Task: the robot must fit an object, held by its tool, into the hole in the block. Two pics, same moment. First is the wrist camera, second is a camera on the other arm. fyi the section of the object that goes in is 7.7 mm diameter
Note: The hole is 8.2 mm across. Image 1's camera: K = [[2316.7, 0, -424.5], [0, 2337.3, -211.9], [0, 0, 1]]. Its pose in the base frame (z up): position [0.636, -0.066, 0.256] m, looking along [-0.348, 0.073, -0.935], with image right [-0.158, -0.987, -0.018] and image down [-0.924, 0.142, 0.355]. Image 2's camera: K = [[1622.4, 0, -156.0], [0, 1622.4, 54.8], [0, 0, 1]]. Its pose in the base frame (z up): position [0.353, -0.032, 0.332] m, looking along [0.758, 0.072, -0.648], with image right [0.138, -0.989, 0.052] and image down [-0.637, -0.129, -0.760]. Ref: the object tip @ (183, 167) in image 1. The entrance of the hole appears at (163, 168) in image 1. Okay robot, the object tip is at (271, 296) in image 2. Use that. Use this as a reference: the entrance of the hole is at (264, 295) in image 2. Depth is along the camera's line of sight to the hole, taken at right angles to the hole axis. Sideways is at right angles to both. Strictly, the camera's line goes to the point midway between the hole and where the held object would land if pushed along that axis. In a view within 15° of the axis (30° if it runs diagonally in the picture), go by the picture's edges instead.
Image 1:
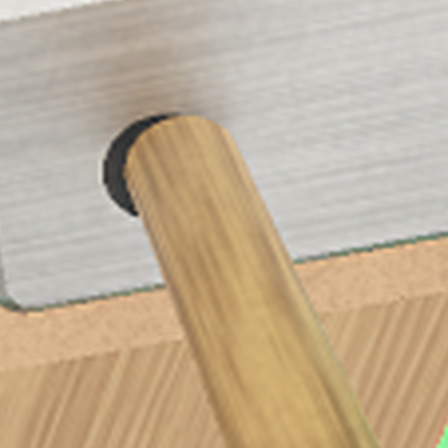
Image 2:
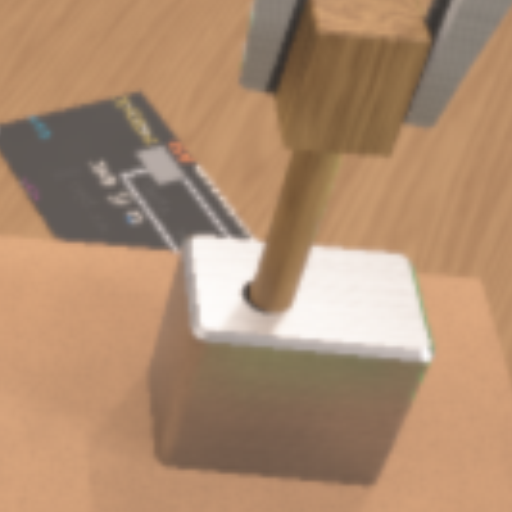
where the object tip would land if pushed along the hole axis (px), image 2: (271, 297)
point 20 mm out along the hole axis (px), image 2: (290, 216)
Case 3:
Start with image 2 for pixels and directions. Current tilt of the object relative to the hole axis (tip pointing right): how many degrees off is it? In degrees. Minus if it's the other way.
0.6
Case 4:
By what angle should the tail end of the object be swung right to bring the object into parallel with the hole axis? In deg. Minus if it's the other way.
0.6
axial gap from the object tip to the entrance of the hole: 0.0002 m
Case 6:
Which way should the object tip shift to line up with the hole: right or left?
left
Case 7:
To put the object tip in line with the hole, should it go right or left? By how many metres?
left, 0.0012 m
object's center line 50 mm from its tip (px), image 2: (339, 82)
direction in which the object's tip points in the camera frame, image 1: [0.03, -0.36, 0.93]
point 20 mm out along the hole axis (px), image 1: (237, 340)
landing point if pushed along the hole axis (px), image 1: (182, 165)
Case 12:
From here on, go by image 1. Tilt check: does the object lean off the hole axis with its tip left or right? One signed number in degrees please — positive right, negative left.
0.6
